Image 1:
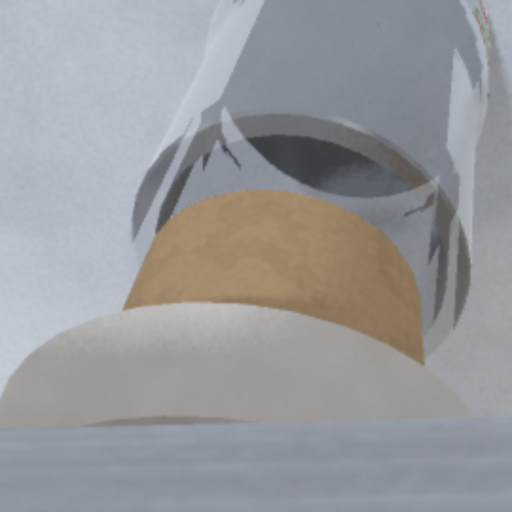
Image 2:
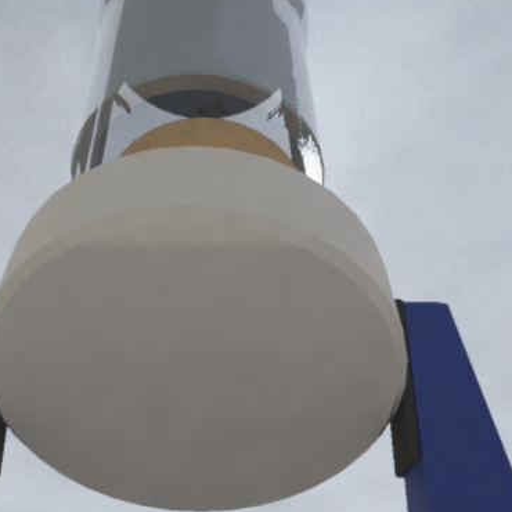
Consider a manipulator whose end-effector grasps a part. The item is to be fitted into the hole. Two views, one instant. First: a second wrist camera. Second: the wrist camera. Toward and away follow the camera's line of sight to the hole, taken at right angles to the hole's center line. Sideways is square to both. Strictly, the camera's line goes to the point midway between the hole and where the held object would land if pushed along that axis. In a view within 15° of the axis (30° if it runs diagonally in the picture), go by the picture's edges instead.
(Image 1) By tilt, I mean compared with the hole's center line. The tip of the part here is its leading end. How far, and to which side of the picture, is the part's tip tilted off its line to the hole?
4° to the left
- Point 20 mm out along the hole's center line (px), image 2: [195, 287]

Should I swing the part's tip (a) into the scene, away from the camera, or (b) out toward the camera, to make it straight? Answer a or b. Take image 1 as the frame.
a

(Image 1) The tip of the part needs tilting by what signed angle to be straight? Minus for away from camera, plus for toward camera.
-7°
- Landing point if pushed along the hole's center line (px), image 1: [293, 269]

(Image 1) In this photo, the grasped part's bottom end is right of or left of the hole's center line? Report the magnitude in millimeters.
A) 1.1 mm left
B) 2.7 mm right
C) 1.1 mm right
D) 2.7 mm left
A
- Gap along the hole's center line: 5.6 mm
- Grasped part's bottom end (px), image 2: [205, 213]
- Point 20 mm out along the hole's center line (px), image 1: [273, 391]
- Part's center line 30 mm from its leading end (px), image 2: [196, 364]
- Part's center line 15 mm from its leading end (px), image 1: [267, 410]
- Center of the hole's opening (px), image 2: [198, 187]
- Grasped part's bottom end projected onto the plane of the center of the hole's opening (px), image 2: [206, 188]
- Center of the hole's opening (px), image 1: [303, 269]
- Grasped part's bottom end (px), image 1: [285, 299]
